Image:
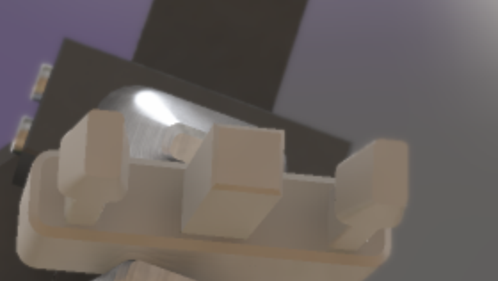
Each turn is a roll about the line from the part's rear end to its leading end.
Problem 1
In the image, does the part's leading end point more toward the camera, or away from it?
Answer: toward
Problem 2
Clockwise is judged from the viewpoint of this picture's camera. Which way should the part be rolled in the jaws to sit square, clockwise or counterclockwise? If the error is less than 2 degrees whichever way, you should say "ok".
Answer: clockwise
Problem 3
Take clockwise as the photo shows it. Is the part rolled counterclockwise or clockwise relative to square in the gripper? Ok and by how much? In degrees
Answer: counterclockwise, 15 degrees
